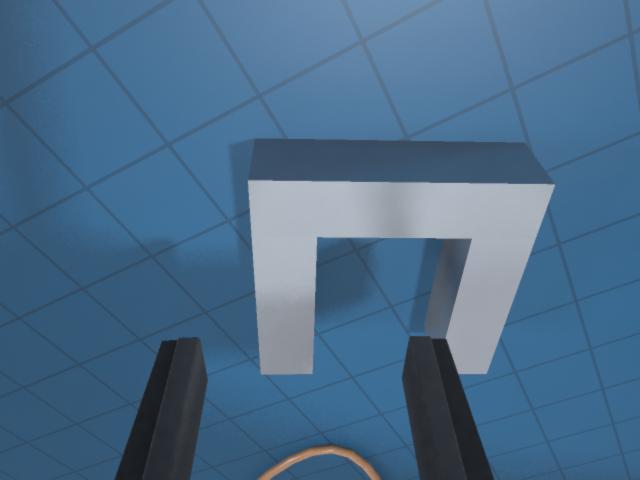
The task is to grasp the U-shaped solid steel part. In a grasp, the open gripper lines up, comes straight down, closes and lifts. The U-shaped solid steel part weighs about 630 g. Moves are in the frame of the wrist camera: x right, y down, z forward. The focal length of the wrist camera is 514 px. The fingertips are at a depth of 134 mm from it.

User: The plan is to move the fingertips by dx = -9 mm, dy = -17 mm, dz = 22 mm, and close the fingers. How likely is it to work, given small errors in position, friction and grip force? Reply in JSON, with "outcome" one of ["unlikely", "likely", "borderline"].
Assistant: {"outcome": "borderline"}
